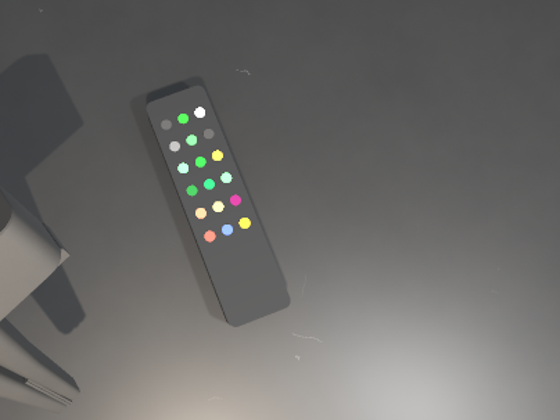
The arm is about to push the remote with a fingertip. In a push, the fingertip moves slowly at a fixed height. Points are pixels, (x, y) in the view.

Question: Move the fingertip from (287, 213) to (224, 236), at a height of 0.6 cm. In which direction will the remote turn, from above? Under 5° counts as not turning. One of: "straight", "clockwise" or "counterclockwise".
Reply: clockwise
